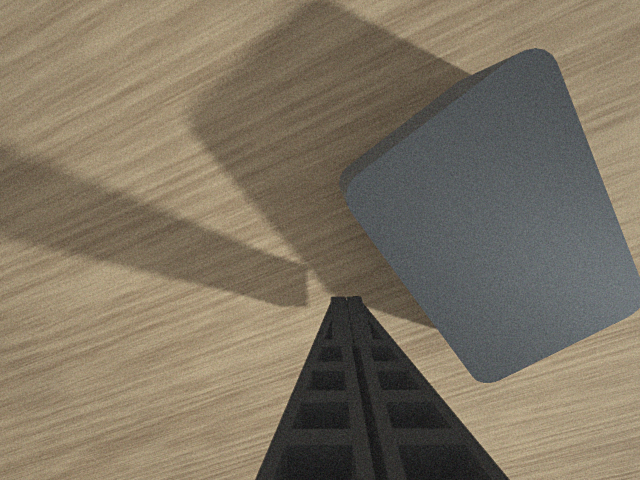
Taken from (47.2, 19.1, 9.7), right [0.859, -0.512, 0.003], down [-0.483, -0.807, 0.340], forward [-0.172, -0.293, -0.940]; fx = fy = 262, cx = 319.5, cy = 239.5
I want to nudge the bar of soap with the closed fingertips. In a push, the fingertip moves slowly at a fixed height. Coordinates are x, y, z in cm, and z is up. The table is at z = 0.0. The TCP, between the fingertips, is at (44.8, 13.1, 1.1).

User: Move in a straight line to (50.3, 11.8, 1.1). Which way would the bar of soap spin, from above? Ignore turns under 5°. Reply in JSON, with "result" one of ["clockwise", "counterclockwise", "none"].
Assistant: {"result": "counterclockwise"}

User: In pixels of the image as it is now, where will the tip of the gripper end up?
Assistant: (490, 279)

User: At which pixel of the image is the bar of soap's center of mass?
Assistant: (479, 238)

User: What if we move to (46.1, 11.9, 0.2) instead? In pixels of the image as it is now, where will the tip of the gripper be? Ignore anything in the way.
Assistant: (383, 312)

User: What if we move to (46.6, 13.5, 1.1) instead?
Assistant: (381, 289)
